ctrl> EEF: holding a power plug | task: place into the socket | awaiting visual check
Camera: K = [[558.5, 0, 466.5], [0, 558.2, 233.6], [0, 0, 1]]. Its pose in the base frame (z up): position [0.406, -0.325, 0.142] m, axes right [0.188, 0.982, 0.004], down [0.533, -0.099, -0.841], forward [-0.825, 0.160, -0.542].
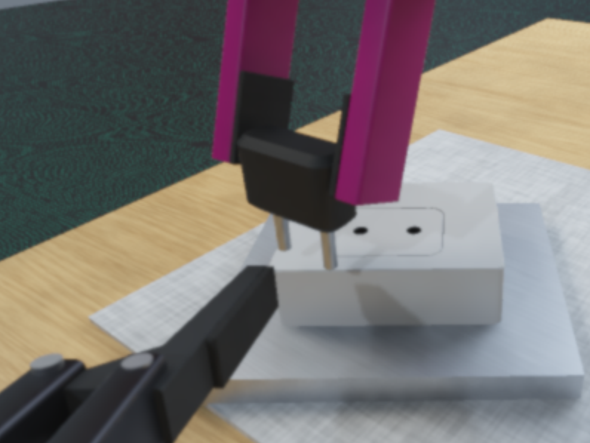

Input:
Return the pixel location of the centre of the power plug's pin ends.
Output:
(307, 257)
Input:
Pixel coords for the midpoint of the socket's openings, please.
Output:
(387, 230)
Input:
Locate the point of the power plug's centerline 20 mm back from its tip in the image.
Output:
(300, 200)
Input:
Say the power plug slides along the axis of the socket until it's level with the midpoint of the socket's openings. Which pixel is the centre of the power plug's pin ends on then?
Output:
(310, 275)
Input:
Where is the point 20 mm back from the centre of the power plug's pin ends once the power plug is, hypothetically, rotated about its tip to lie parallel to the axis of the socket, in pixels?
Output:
(297, 201)
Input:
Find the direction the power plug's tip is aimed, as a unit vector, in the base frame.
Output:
[0.04, -0.05, -1.00]
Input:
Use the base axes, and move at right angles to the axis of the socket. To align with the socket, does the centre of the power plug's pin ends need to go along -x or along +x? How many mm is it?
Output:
22.2 mm -x
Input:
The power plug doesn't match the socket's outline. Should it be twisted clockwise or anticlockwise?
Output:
anticlockwise
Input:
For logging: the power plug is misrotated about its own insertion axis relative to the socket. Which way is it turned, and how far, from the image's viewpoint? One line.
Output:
clockwise 31.2 degrees
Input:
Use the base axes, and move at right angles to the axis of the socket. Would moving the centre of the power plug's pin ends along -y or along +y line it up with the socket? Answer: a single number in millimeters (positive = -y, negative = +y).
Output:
-25.8
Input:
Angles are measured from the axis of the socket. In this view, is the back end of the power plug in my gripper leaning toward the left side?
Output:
No
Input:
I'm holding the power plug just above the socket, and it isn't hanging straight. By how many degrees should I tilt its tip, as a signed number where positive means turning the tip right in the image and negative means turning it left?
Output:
2.8°
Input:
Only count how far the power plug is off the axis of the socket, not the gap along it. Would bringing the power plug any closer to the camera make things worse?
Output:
Yes
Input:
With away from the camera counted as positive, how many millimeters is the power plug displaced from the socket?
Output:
-20.7 mm
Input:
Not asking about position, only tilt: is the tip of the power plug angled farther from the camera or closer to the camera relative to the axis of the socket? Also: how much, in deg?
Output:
2.2° closer
